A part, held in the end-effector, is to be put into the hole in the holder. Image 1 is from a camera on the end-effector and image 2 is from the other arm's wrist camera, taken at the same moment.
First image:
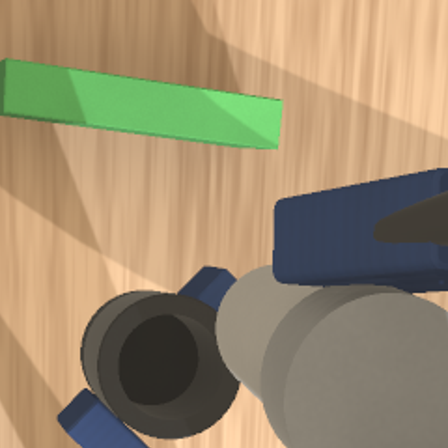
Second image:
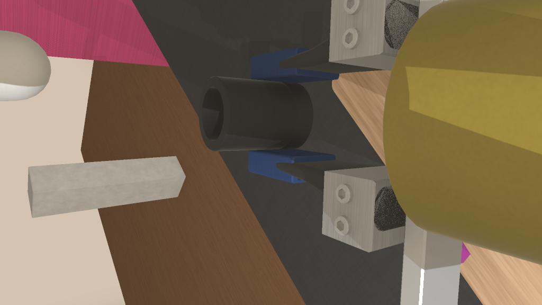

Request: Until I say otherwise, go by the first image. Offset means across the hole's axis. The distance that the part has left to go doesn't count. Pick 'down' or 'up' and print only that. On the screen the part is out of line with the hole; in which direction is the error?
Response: up
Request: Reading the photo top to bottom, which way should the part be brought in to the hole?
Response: Toward the bottom
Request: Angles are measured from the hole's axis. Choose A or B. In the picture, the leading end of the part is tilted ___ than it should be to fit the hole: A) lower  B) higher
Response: B
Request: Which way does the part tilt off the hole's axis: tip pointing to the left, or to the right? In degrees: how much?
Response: 1° right
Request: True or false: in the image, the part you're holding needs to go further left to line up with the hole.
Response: True
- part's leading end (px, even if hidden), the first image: [267, 321]
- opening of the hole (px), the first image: [171, 367]
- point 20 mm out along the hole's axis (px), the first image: [188, 375]
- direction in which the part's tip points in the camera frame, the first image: [-0.27, -0.29, 0.92]
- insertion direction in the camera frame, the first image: [-0.28, -0.19, 0.94]
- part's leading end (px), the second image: [50, 67]
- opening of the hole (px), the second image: [212, 114]
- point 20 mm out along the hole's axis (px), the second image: [157, 112]
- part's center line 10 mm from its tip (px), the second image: [8, 66]
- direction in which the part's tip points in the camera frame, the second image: [0.81, -0.11, 0.58]
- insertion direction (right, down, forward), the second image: [0.84, -0.03, 0.54]
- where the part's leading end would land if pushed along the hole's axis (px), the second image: [209, 80]
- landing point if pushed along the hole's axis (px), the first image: [208, 310]
